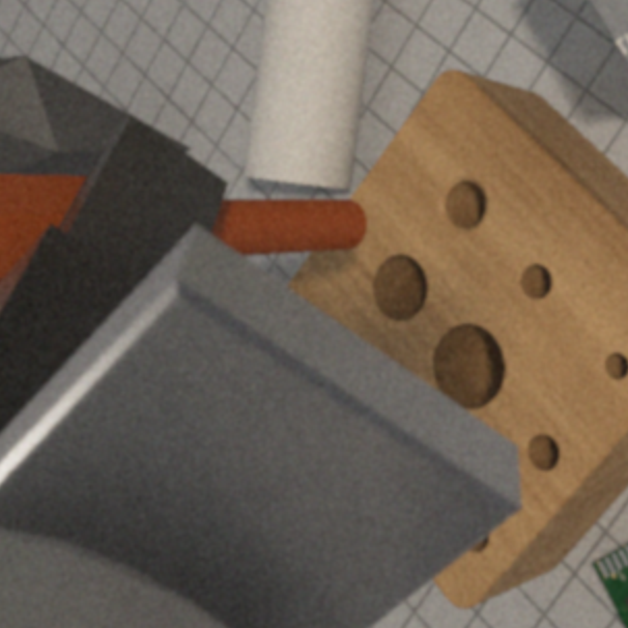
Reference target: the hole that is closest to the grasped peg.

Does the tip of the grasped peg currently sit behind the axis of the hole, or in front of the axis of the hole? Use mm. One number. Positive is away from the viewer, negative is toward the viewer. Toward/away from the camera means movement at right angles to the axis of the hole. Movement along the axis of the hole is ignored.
-5
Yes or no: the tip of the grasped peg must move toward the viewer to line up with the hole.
no
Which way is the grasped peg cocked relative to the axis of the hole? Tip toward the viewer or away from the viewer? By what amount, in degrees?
toward, 1°
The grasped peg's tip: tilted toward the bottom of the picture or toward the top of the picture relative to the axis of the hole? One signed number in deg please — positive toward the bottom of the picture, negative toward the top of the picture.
-3
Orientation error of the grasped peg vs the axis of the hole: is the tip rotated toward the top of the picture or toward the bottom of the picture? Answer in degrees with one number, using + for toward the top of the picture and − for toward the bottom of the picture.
+3
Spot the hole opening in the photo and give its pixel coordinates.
[462, 204]
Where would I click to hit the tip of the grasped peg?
[346, 224]
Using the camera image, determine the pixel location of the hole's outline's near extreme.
[483, 206]
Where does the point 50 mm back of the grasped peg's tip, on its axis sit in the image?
[130, 230]
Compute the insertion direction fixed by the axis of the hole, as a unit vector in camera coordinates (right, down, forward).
[0.53, 0.09, 0.84]
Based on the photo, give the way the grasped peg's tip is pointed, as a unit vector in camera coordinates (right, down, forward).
[0.54, 0.03, 0.84]
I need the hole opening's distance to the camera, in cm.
25.2 cm
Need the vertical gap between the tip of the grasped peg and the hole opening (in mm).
47 mm
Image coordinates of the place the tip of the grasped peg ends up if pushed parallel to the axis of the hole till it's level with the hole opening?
[481, 233]
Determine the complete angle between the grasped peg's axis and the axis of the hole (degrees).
3°
